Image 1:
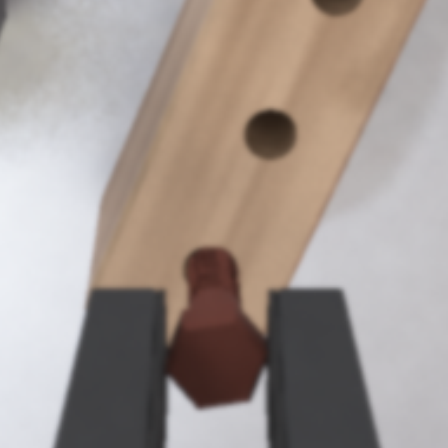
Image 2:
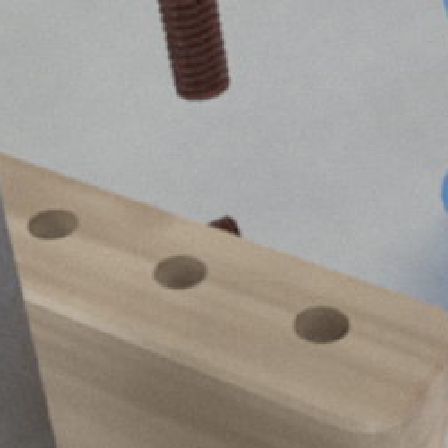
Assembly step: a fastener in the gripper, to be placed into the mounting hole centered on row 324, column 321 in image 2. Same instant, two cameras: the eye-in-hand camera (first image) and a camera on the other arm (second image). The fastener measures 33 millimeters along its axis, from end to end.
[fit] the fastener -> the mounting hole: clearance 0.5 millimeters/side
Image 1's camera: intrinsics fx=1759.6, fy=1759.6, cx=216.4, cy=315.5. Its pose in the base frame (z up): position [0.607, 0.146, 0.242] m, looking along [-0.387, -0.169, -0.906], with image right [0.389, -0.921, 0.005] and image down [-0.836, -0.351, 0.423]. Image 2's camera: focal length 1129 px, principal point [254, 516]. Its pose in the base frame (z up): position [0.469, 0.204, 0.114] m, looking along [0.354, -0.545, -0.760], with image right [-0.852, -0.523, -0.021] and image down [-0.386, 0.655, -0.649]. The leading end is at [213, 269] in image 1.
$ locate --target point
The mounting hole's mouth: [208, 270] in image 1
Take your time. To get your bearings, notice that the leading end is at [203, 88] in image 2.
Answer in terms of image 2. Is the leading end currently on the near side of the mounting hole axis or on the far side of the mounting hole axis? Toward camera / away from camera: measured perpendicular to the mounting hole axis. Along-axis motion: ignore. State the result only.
far side
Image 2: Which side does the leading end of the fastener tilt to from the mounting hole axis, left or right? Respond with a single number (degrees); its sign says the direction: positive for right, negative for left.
7
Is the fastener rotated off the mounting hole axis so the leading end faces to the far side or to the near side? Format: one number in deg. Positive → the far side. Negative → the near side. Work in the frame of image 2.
-2
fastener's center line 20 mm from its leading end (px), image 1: [215, 323]
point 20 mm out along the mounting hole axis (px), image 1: [208, 334]
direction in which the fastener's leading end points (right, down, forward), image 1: [-0.01, -0.31, 0.95]
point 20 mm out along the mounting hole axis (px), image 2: [325, 182]
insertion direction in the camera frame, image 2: [0.02, 0.65, 0.76]
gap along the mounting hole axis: 30 mm
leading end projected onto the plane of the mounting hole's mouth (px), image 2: [216, 313]
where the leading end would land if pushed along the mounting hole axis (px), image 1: [212, 178]
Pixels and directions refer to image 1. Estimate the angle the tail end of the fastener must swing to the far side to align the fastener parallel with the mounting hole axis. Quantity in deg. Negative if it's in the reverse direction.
7
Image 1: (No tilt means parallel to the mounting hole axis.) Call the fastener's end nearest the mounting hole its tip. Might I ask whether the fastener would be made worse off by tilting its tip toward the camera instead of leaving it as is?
No
